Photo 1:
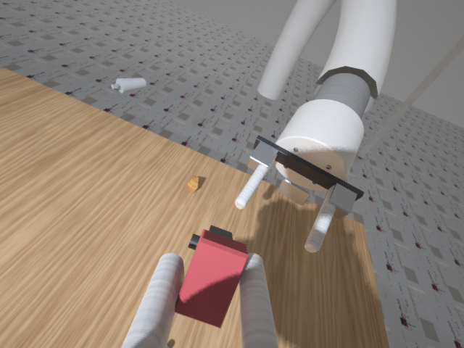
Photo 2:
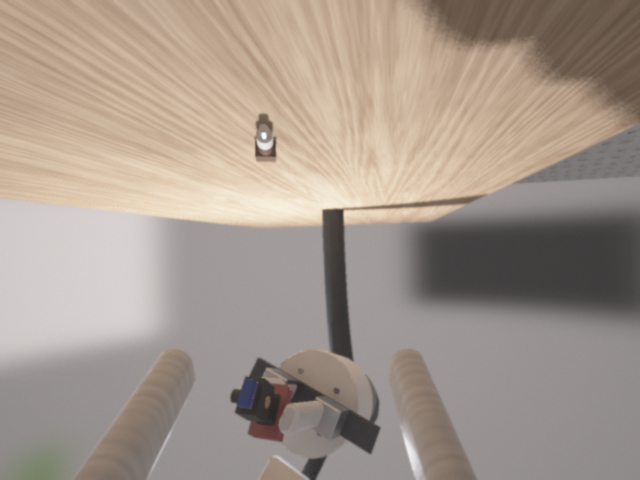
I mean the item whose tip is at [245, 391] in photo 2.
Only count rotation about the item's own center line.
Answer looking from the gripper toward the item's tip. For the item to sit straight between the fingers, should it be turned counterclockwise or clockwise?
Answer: Counterclockwise
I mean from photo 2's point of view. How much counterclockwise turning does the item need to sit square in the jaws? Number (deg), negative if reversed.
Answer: -21
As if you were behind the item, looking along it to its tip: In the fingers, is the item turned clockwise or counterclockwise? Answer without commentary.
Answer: Clockwise
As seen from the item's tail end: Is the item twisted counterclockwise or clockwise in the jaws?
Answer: Clockwise
